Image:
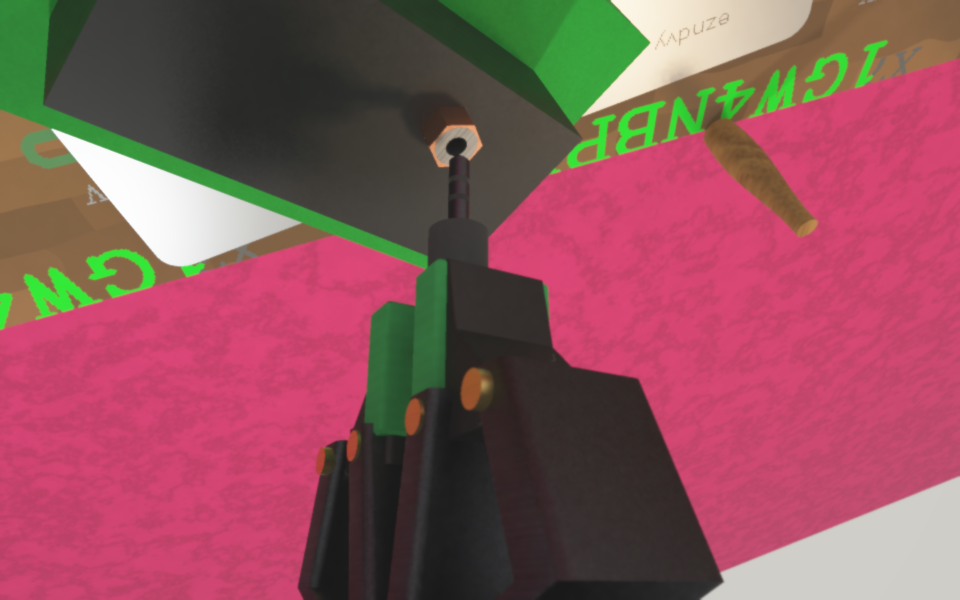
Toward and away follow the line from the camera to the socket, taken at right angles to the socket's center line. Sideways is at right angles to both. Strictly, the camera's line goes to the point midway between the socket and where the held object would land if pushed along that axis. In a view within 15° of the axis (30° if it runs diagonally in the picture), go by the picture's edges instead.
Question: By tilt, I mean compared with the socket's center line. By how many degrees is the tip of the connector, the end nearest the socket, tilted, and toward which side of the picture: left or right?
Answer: 24° to the right

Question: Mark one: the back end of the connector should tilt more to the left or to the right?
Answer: right

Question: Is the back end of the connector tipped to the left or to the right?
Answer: left

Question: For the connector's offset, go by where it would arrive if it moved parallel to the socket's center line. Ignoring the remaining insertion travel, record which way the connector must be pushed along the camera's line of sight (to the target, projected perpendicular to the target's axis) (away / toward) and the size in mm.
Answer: Away, 1.0 mm

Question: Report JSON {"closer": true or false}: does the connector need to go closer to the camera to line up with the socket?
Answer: {"closer": false}

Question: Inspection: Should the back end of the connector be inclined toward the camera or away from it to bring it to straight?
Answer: The back end should be inclined 11° toward the camera.

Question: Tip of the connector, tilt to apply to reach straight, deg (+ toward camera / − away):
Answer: -11°

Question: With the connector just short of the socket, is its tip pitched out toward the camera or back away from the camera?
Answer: Out toward the camera
